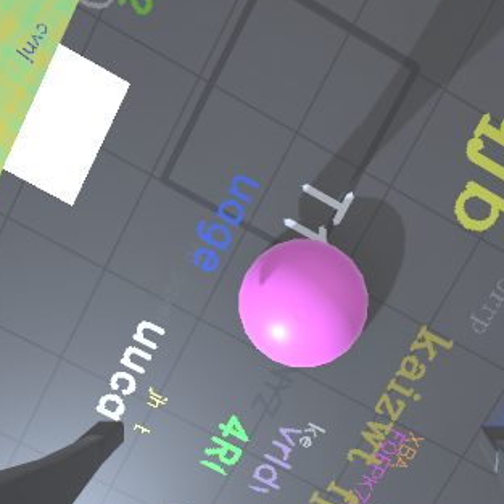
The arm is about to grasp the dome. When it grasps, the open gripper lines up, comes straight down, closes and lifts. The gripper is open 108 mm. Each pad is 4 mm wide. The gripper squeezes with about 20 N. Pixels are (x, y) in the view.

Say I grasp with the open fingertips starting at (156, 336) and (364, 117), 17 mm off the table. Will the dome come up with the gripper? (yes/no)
no
